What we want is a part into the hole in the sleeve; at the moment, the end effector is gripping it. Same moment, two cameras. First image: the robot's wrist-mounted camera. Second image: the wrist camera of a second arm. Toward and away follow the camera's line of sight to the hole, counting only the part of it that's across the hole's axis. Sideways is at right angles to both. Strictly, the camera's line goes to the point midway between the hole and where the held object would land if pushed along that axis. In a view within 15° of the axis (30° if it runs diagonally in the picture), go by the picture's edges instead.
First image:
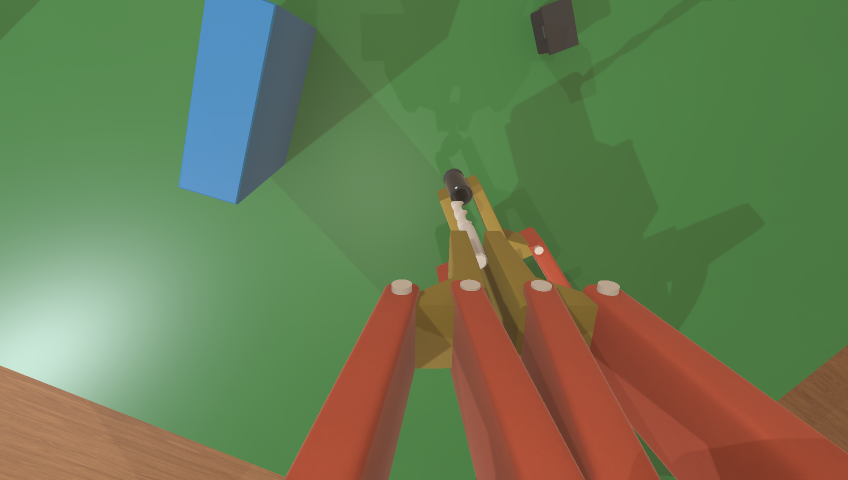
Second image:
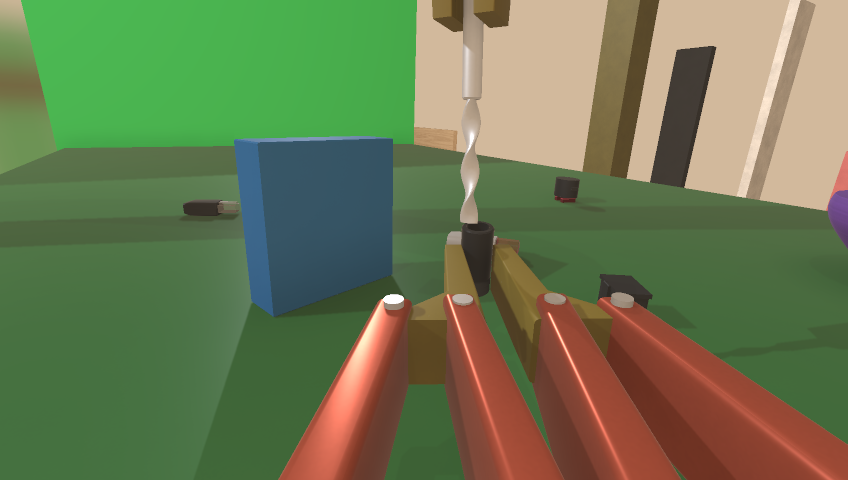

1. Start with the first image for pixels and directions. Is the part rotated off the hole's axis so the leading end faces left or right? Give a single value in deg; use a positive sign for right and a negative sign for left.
0

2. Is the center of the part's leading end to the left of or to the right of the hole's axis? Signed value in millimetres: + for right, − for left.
-3.3

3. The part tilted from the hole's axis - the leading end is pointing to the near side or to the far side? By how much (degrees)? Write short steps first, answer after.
If it were straight, the part would be seen about 27° from end-on
It's seen about 17° from end-on
Its tail end leans 27 - 17 = 10° to the near side, so its leading end points to the far side
=> 10° to the far side

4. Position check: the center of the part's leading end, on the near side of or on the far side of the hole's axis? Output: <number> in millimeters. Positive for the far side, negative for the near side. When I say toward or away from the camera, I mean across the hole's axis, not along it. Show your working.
The first image: leading end at [457, 203], hole at [461, 196]
The second image: leading end at [468, 222], hole at [478, 226]
Let g be the gap along the axis, d the offset away from the first image's camera, and s the offset to the right in the first image
s ≈ -3.3 mm
In the first image it looks 2.2 mm out along the axis: 0.44 g + 0.9 d + 0.02 s = 2.2
In the second image it looks 1.1 mm out along the axis: 0.92 g - 0.38 d + 0.07 s = 1.1
Solving: g = 2.1 mm, d = 1.5 mm
=> +1.5
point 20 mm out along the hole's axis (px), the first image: [470, 214]
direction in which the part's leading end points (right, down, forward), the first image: [-0.02, -0.36, 0.93]
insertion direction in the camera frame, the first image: [-0.10, -0.49, 0.86]
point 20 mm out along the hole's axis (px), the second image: [482, 165]
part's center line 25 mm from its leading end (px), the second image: [470, 141]
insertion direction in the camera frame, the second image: [-0.01, 0.91, 0.42]
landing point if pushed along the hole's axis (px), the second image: [468, 228]
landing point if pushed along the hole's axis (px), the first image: [456, 201]
